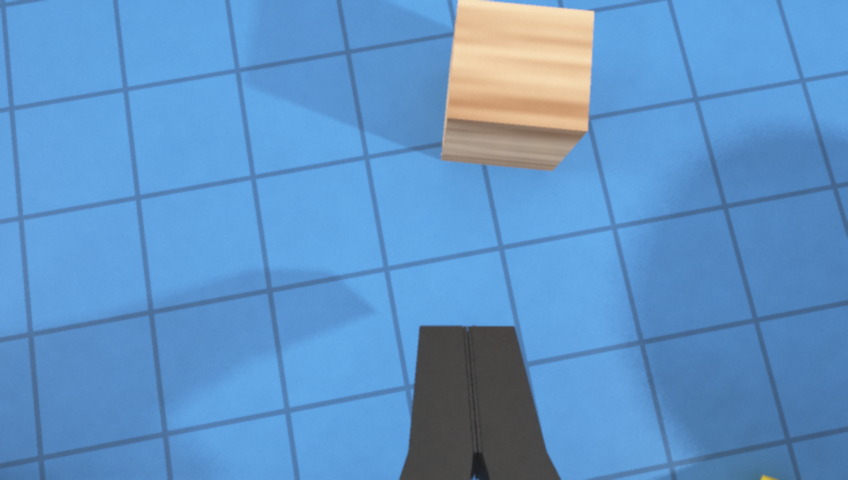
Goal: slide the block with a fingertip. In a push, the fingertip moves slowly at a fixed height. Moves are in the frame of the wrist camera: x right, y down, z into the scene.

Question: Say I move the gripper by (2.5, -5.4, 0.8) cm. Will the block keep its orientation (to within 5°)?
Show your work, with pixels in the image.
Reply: The push goes from (465, 340) to (566, 107).
In the image, it goes mostly up.
The center of mass is at (510, 93). Projected to the push's height, it's at (515, 81).
The push's line passes right of the center of mass.
Pushing up, right of the center of mass, turns it counterclockwise.
Answer: No
